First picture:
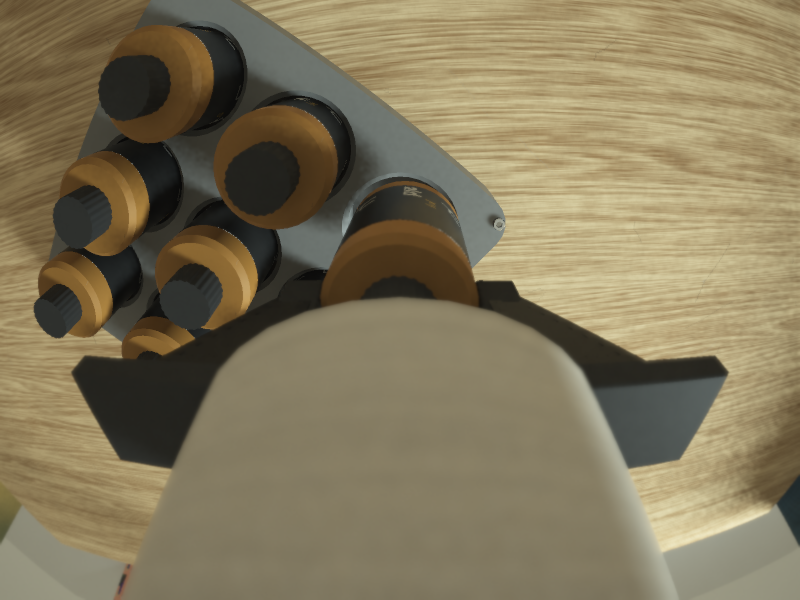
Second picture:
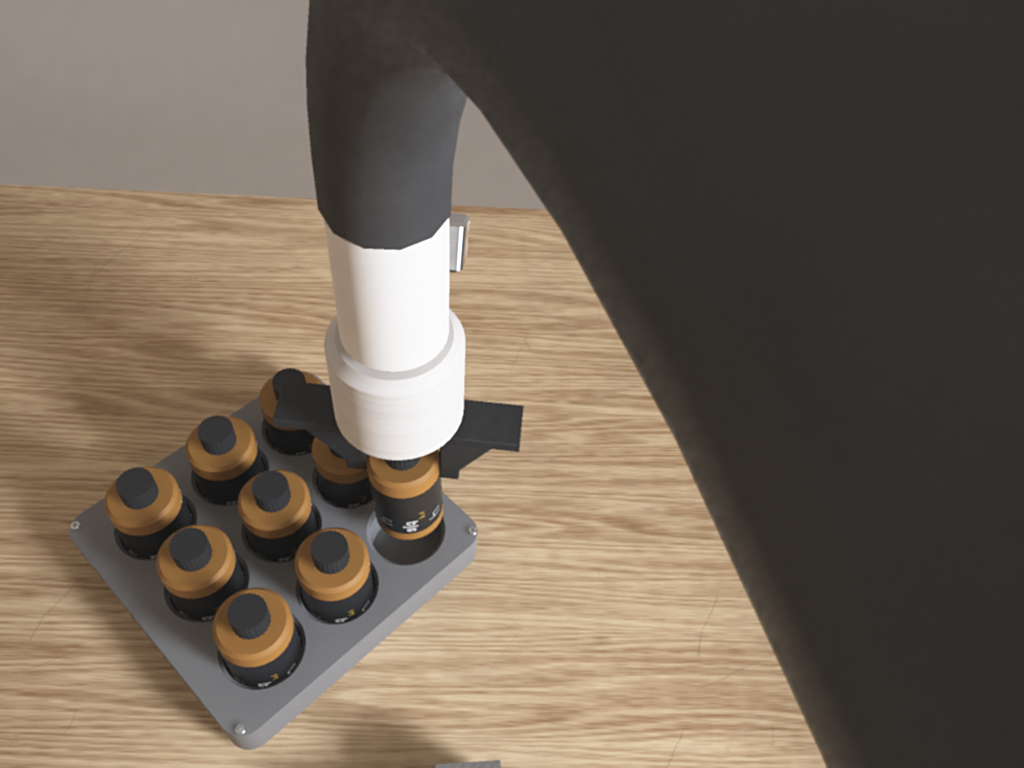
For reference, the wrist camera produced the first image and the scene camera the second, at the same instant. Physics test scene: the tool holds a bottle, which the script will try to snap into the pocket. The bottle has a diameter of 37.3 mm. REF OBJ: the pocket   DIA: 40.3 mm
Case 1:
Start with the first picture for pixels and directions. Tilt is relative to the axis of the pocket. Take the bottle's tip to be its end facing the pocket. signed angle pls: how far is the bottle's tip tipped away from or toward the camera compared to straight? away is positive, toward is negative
+2°
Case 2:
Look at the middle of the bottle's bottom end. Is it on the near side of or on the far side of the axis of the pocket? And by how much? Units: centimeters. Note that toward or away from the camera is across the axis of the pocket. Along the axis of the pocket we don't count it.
0.41 cm to the near side
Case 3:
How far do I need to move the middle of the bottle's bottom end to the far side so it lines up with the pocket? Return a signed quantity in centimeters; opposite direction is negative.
0.41
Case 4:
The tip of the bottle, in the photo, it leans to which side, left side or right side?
right
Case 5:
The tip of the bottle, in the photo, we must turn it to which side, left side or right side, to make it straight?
left
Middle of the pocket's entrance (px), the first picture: (400, 229)
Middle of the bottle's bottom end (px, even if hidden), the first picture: (405, 232)
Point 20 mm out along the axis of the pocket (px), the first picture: (400, 251)
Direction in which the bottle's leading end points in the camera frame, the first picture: [0.04, -0.48, 0.88]
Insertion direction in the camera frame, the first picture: [0.00, -0.51, 0.86]
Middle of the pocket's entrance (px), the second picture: (406, 529)
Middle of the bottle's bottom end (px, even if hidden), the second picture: (409, 511)
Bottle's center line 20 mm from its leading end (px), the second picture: (407, 492)
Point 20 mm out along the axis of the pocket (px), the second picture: (404, 512)
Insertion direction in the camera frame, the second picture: [-0.06, 0.61, 0.79]
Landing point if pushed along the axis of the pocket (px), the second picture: (410, 523)
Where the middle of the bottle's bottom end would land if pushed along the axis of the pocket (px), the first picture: (405, 219)
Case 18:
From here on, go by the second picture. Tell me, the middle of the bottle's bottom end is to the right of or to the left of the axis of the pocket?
Right
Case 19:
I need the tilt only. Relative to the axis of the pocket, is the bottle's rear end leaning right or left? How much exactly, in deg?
2 deg left
